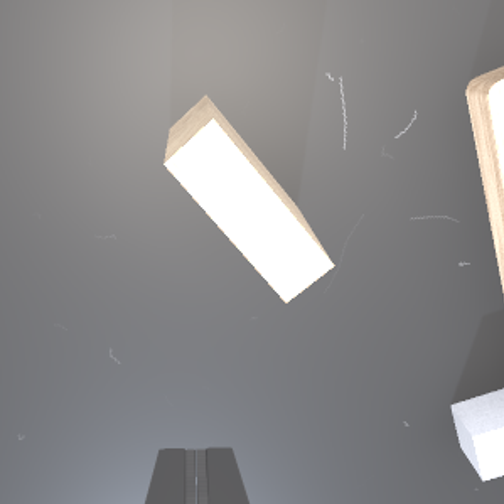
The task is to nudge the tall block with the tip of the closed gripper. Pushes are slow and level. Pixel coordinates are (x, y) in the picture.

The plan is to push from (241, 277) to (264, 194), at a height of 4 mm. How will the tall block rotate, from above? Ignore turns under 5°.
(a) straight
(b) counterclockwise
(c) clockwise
b
